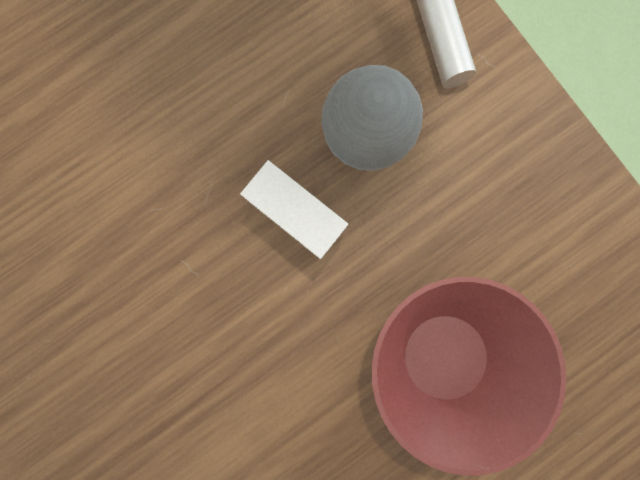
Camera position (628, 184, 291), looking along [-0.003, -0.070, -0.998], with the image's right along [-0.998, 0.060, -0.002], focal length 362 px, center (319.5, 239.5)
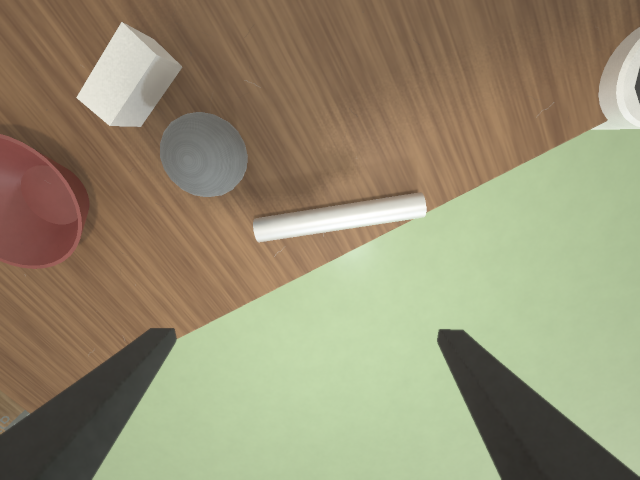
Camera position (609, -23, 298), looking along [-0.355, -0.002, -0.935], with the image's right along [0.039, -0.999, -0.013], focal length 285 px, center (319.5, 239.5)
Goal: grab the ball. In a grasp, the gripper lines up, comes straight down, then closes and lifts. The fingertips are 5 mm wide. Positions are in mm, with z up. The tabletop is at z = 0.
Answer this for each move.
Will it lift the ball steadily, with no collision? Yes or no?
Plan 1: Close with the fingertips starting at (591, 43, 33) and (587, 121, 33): Yes
